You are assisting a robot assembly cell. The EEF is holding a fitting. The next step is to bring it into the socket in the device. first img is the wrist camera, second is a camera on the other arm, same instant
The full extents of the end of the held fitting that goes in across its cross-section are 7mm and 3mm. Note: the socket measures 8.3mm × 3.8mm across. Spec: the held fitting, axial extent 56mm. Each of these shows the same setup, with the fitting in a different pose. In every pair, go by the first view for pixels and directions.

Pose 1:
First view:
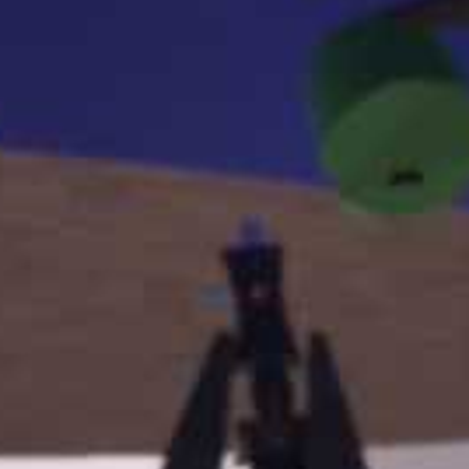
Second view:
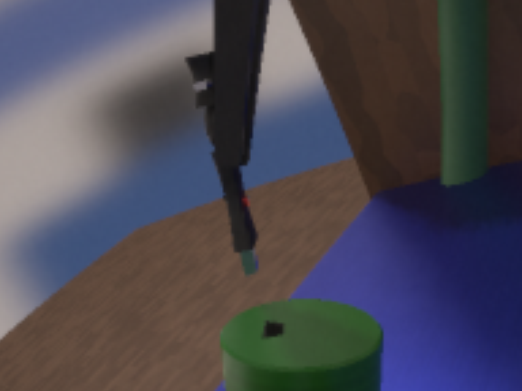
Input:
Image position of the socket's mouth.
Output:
(406, 177)

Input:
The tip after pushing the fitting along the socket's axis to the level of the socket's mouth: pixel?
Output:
(247, 218)

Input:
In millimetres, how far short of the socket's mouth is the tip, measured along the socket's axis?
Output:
1.6 mm

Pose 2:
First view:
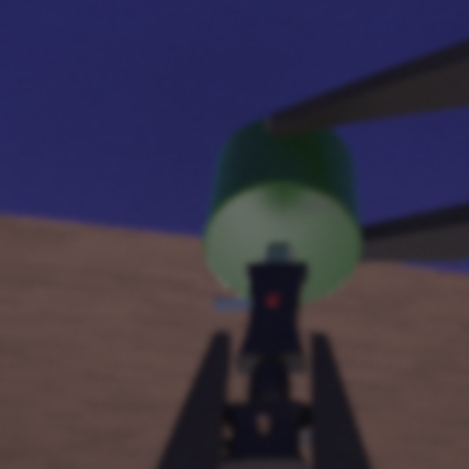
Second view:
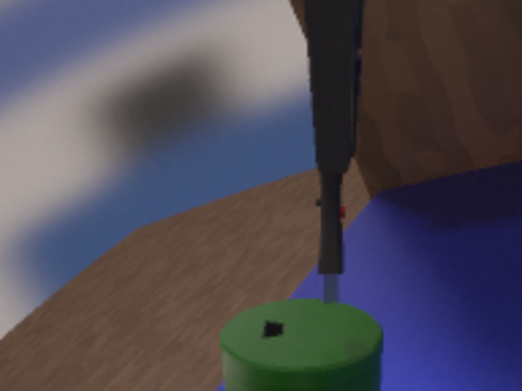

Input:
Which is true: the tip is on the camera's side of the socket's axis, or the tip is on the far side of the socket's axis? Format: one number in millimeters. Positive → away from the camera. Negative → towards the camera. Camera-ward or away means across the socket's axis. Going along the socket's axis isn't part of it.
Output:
-12.0

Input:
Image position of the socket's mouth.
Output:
(284, 269)

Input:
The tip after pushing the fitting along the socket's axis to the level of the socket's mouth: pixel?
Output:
(280, 226)

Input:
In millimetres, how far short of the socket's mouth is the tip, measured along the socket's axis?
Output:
7.1 mm

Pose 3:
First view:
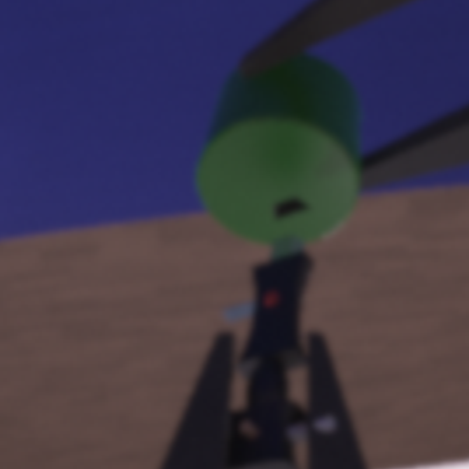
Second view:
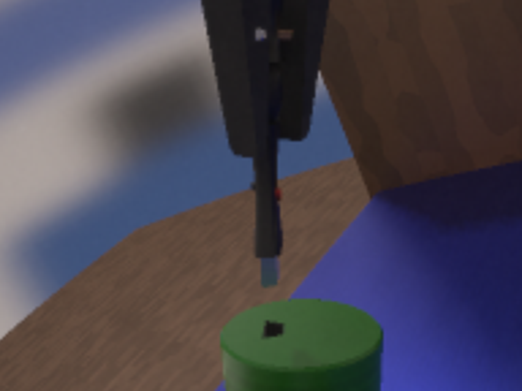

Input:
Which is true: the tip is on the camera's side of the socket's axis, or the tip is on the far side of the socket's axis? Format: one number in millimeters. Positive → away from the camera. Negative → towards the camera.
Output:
0.0

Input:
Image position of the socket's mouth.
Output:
(288, 207)

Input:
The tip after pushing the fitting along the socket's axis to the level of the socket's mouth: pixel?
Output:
(290, 207)

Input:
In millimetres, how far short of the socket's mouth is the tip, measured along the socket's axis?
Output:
10.9 mm

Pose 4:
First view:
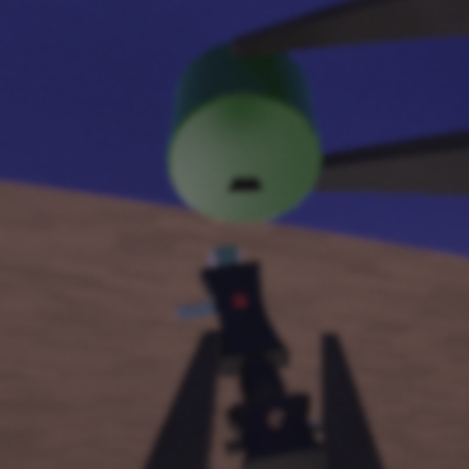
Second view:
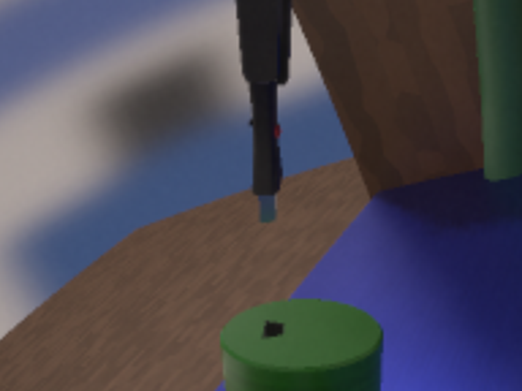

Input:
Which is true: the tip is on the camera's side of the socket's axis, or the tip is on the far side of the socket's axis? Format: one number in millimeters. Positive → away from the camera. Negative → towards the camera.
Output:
+0.5

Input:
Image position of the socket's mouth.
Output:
(245, 184)

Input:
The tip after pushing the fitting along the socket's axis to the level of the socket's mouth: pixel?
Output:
(224, 186)

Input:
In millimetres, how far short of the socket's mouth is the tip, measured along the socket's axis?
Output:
23.2 mm

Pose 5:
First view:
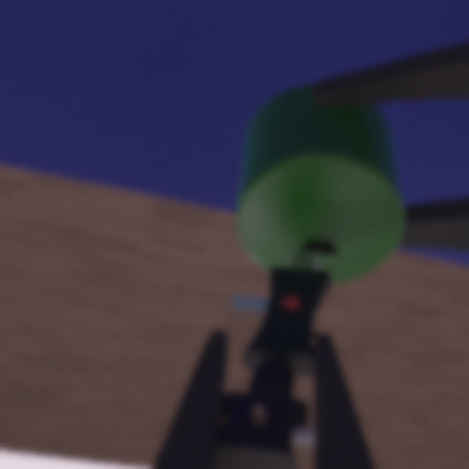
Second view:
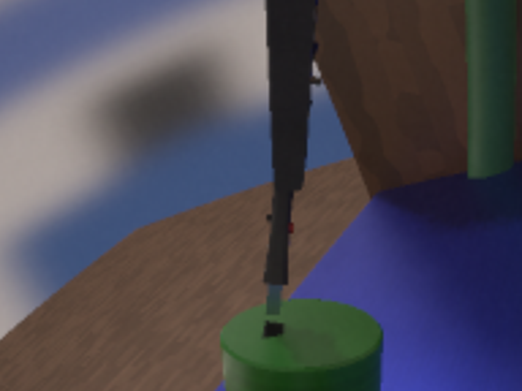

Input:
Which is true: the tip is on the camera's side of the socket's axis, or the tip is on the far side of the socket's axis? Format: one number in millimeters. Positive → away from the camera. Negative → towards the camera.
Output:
+0.1

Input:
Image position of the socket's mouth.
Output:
(319, 247)

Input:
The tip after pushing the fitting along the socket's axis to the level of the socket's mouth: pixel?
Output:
(305, 248)

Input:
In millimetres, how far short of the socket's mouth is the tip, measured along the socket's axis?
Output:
2.8 mm

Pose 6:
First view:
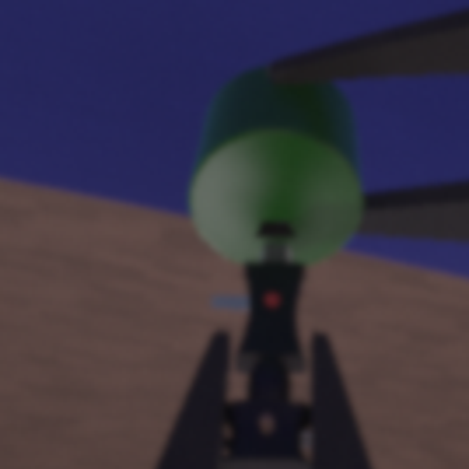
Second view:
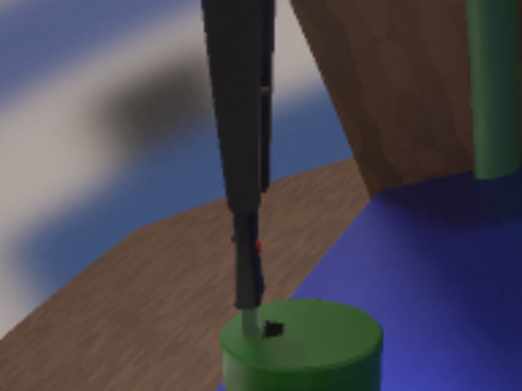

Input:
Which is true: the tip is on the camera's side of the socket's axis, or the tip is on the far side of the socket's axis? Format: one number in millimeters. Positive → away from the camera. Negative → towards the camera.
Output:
+4.6

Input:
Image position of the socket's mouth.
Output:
(275, 229)

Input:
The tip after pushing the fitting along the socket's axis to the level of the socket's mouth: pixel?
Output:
(276, 247)

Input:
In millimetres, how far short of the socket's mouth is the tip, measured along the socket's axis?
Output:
0.2 mm
